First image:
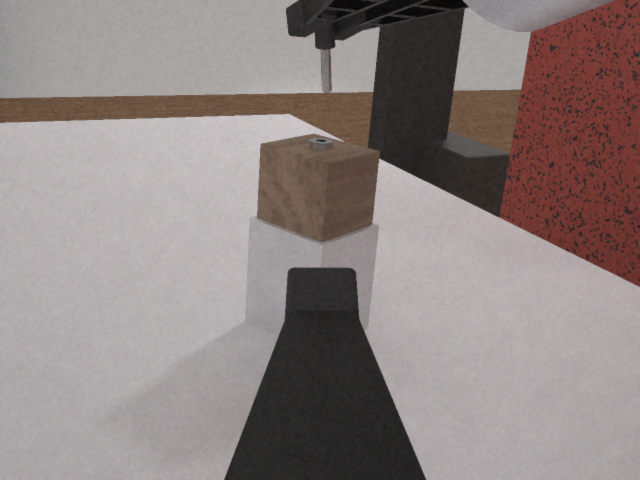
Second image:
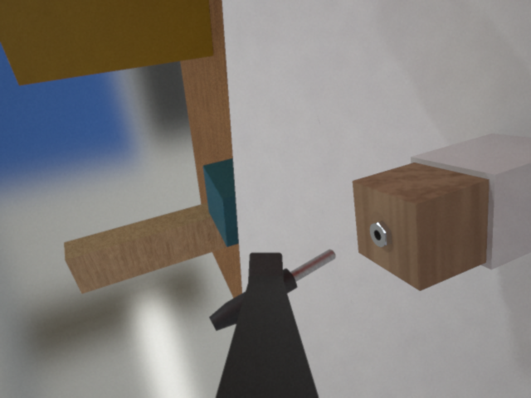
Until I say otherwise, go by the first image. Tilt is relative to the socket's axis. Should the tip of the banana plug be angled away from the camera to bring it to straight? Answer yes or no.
no
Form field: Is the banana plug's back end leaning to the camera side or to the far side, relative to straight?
The back end leans 9° to the camera side.
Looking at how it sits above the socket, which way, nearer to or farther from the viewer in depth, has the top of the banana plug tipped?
Toward the viewer
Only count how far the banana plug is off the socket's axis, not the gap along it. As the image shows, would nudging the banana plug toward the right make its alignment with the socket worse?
Yes
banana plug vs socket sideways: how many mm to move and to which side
0.7 mm, left
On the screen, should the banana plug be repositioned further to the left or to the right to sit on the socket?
It should be repositioned further to the left.
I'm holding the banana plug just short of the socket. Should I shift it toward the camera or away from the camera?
I should shift it away from the camera.
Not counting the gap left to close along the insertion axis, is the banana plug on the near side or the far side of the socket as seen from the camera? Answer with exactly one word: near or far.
near
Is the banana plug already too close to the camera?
Yes
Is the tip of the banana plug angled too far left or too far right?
Too far right
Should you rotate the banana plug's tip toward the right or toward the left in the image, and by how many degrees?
Toward the left, 6°
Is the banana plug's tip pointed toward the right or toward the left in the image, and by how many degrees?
Toward the right, 6°
